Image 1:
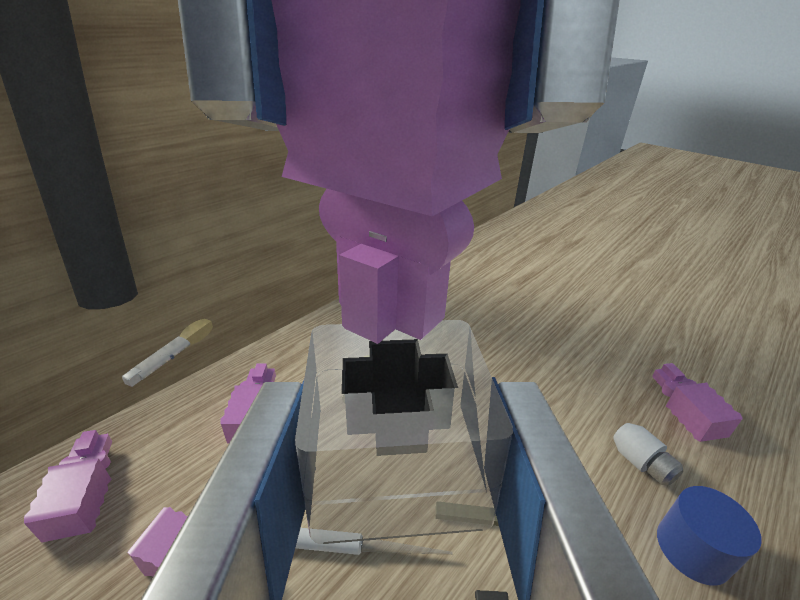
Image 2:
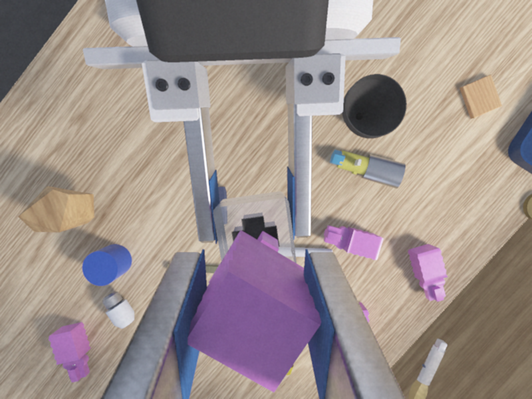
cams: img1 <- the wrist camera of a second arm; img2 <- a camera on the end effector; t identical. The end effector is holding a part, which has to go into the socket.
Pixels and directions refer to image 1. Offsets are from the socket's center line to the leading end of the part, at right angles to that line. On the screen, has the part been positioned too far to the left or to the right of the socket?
It has been positioned too far to the left.
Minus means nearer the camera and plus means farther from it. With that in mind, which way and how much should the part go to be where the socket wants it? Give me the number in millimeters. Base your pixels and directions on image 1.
-2.3 mm
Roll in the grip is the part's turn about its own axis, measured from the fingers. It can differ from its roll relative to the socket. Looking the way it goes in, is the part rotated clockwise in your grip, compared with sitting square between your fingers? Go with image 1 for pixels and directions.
Yes
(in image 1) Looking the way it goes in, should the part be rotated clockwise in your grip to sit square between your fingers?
No
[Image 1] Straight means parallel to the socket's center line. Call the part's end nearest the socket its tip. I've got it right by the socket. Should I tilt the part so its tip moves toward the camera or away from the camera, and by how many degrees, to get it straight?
Tip toward the camera, 2°
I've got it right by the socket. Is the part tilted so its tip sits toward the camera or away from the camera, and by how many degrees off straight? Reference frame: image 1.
Tip away from the camera, 2°
